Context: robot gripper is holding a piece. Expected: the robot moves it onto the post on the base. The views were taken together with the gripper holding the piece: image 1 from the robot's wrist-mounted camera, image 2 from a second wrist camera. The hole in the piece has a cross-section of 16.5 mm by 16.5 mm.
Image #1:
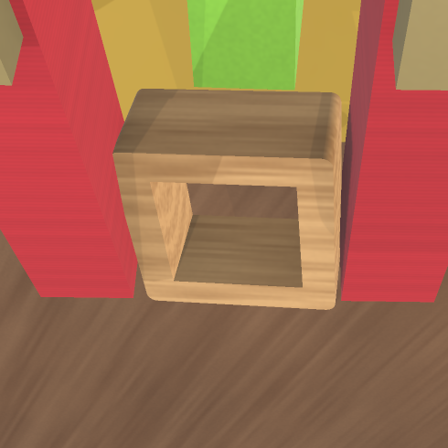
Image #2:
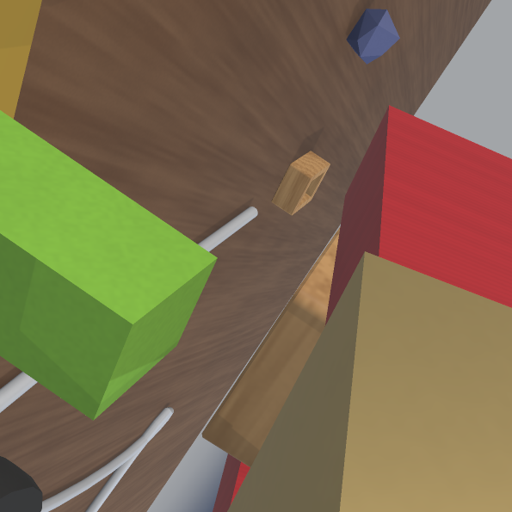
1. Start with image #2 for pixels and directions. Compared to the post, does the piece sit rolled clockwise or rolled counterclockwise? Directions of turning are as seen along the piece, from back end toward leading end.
counterclockwise
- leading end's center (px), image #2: (290,301)
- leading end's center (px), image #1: (246,170)
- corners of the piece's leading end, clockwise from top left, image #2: (375,174), (287,307), (197,440), (294,292)
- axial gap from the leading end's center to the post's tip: 7 mm
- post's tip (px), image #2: (157,336)
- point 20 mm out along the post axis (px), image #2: (333,457)
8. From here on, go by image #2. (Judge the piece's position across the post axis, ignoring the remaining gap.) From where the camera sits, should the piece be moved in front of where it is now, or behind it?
in front
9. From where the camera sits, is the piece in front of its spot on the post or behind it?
behind
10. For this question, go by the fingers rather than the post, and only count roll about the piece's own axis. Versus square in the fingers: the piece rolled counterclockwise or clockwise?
counterclockwise
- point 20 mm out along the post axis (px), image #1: (223,125)
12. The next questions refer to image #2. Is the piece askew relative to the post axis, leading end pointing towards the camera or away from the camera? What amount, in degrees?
7° towards
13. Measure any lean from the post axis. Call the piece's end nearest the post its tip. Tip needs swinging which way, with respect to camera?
Away from the camera.
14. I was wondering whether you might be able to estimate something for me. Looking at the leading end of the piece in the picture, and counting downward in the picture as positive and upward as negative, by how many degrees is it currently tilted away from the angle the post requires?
+2°
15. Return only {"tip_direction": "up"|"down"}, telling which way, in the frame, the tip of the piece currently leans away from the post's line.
{"tip_direction": "down"}
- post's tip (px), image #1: (242,40)
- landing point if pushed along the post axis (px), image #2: (237,265)
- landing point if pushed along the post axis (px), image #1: (251,140)
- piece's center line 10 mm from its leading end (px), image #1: (233,224)
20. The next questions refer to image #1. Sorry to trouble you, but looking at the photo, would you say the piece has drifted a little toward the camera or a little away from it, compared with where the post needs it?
away
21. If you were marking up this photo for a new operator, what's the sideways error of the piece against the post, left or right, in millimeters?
Right, 3 mm
